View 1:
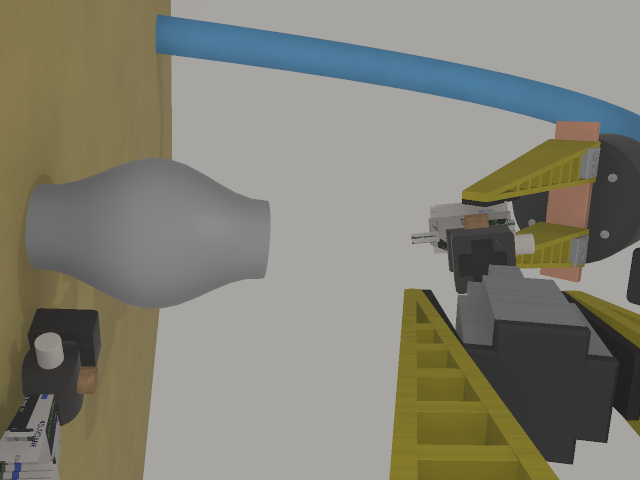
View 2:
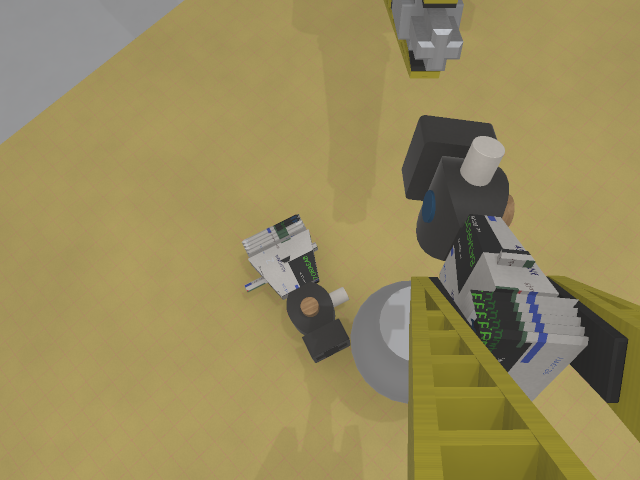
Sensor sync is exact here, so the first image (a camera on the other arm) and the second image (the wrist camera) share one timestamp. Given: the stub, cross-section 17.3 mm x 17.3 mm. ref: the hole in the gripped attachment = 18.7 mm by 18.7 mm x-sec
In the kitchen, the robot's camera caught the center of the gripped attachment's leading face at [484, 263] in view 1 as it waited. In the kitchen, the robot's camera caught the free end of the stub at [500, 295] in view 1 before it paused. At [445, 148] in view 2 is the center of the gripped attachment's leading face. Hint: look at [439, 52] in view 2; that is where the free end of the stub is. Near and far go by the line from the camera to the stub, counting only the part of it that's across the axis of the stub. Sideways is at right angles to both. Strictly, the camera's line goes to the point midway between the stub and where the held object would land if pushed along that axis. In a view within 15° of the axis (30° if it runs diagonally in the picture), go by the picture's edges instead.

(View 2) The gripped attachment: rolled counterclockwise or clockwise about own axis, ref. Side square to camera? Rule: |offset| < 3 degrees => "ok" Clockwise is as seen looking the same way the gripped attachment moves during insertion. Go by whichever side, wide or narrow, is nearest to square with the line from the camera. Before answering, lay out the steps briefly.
Across its leading end, its midline runs from [409, 144] to [480, 152]
Square to the camera, that would run from [409, 157] to [482, 138]
So it's rolled about 28° clockwise
Answer: Clockwise

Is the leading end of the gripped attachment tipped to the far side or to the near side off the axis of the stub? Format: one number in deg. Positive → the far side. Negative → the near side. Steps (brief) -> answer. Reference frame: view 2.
Leading end at [445, 148]
50 mm back along its center line: [476, 279]
If it were straight, that would be at [478, 276]
The difference has a component of 1.7 px to the far side
At about 2.47 px/mm, that's 1.7 / 2.47 = 0.7 mm
Its tail end leans asin(0.7 / 50) = 1° that way, so its leading end points to the near side
Answer: -1

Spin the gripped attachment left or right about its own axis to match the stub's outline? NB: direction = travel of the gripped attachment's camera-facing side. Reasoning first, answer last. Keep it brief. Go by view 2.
Across its leading end, its midline runs from [409, 144] to [480, 152]
Matched to the stub, that would run from [408, 148] to [481, 148]
So it's rolled about 8° right
Answer: Left

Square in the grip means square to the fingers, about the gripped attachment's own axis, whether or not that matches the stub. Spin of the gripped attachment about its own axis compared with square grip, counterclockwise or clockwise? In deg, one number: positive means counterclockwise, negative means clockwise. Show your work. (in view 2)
Across its leading end, its midline runs from [409, 144] to [480, 152]
Square in the fingers, that would run from [408, 148] to [481, 148]
So it's rolled about 8° clockwise
Answer: -8

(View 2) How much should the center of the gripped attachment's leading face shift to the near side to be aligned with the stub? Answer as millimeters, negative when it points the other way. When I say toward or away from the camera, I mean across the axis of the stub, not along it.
-4.7

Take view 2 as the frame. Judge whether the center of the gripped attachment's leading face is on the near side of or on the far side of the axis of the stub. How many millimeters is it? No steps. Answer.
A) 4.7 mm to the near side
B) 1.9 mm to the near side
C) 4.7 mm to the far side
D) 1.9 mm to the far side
A
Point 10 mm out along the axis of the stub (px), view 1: [496, 283]
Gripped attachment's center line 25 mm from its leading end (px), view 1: [478, 248]
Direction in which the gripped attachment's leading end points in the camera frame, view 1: [-0.18, 0.22, -0.96]
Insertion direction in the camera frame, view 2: [-0.01, -0.74, 0.68]
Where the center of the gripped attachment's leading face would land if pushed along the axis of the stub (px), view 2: [419, 48]
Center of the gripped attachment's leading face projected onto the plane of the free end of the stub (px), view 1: [504, 324]

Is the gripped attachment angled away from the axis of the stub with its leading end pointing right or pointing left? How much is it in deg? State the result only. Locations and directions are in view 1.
1 degree right
